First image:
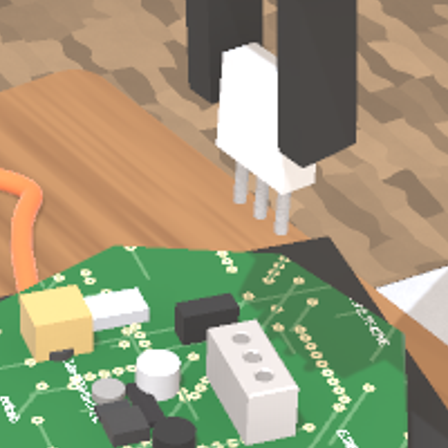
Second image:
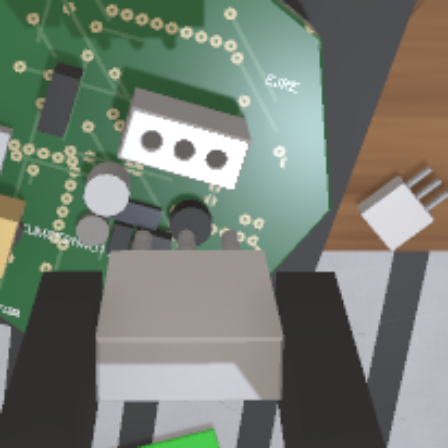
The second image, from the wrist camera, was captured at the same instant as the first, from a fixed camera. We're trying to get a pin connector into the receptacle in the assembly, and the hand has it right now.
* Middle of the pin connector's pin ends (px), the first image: (260, 215)
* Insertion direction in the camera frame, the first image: [0.00, 0.80, 0.59]
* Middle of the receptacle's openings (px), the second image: (184, 150)
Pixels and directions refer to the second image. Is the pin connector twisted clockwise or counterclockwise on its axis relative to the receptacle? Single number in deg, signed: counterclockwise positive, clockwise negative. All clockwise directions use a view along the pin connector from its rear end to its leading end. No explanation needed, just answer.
16.9
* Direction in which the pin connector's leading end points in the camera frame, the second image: [-0.01, -0.17, 0.99]
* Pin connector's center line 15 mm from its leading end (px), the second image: (188, 305)
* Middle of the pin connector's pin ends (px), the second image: (186, 237)
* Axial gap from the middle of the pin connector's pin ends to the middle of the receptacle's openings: 27.2 mm
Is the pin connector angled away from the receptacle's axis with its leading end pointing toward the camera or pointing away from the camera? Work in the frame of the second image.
Away
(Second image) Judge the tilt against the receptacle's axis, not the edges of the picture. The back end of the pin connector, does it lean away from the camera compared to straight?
No
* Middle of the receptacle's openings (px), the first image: (252, 356)
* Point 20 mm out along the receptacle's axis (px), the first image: (258, 253)
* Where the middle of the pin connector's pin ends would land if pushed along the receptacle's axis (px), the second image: (184, 150)
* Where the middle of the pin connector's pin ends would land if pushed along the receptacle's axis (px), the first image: (252, 356)
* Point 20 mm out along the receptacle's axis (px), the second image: (185, 210)
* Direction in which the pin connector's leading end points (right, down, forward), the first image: [-0.03, 0.82, 0.58]
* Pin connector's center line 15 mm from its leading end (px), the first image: (267, 132)
